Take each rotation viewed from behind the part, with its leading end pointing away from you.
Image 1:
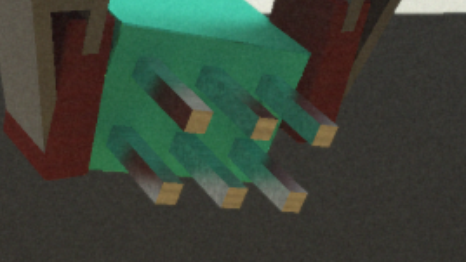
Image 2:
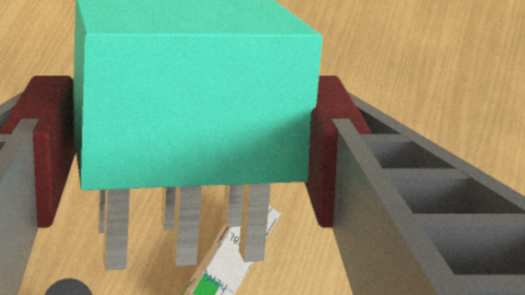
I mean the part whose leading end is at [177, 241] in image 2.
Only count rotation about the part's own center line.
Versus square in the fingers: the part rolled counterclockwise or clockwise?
Counterclockwise
